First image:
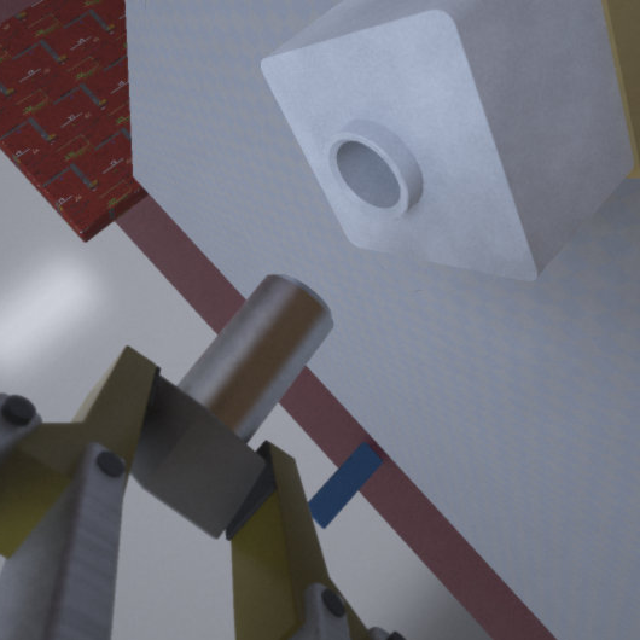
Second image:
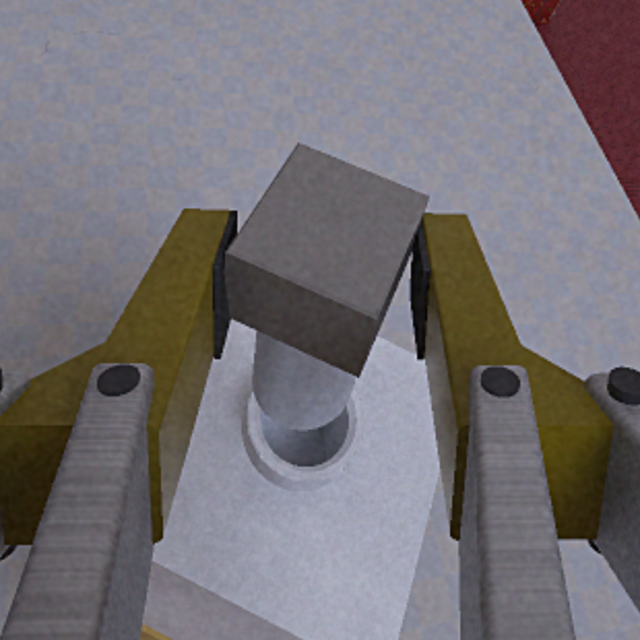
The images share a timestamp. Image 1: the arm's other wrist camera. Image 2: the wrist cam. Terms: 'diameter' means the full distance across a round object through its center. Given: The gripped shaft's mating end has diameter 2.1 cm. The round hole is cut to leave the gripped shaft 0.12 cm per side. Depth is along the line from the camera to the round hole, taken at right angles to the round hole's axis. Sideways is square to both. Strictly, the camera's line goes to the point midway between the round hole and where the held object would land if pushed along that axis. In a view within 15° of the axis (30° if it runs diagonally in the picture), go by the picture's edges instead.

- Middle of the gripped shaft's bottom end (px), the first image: [303, 296]
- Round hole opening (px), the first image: [363, 179]
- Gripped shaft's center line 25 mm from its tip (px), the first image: [241, 375]
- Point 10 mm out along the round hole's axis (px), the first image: [340, 199]
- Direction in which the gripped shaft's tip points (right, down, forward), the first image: [0.61, -0.74, 0.28]
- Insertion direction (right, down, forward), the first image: [0.72, -0.63, 0.30]
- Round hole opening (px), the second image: [306, 415]
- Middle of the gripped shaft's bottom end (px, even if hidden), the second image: [302, 381]
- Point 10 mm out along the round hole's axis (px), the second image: [316, 398]
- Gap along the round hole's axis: 41.4 mm
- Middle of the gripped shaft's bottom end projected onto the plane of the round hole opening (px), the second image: [262, 458]
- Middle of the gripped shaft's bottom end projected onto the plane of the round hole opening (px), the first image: [407, 198]

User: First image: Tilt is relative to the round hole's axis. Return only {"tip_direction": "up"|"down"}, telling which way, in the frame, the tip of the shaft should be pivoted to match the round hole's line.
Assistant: {"tip_direction": "down"}

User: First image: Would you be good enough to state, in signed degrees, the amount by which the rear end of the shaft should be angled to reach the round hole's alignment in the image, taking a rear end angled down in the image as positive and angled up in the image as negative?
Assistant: -8°

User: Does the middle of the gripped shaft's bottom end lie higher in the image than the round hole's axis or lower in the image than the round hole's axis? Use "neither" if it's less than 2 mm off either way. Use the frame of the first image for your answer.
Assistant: Lower

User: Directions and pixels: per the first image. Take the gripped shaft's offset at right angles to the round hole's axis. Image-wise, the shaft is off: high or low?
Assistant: Low

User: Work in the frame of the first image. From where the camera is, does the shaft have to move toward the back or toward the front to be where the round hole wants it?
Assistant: back

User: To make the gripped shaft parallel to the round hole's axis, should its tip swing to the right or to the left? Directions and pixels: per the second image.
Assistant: Left

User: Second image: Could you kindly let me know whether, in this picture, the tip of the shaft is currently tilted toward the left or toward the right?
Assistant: The tip is tilted toward the right.
